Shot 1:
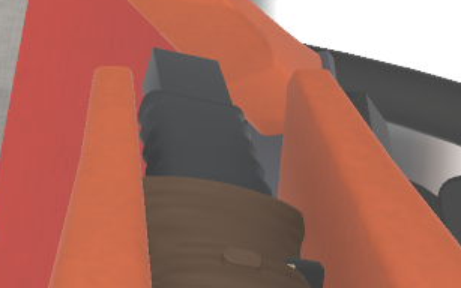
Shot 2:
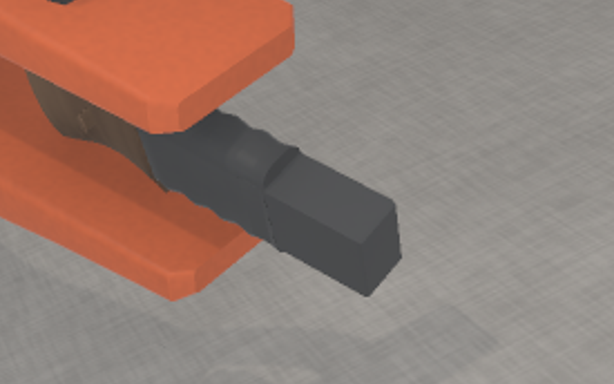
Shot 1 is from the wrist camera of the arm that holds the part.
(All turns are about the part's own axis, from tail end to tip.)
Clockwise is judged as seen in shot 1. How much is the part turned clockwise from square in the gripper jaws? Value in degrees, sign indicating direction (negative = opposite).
12.8
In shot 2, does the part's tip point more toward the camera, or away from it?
toward
